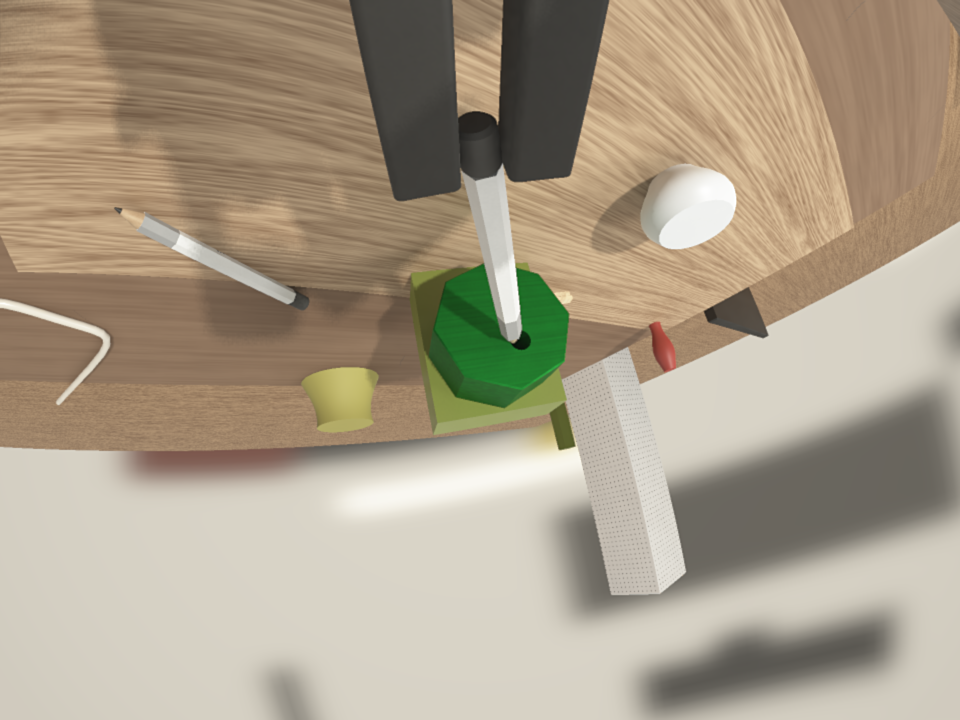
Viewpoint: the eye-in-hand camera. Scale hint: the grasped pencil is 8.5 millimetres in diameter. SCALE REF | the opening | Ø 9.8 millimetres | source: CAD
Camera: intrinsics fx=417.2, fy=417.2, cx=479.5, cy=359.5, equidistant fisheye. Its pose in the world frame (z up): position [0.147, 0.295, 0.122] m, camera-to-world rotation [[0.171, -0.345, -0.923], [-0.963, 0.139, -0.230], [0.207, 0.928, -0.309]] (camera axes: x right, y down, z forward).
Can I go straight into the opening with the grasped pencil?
No. Tilt the grasped pencil's back end 17° to the right and 4° toward the top of the picture, pivoting on its leading end. Shift the grasped pencil 4 mm to the right and 2 mm toward the top of the picture. Then slide it straight in.

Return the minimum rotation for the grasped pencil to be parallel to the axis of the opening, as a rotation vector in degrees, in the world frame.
[0, 0, -18]

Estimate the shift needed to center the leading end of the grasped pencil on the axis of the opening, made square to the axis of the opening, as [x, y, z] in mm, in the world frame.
[0.0, -4.0, -1.3]
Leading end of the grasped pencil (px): (513, 342)
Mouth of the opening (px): (520, 339)
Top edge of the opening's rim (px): (519, 329)
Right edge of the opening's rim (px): (530, 340)
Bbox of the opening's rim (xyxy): [509, 329, 530, 350]
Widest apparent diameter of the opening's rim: 22 px
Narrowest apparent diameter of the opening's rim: 19 px
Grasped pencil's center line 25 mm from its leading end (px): (509, 321)
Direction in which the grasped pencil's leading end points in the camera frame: [0.13, 0.29, 0.95]
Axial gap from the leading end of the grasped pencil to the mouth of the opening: 1 mm
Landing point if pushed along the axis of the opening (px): (512, 343)
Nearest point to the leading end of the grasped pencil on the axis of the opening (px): (521, 338)
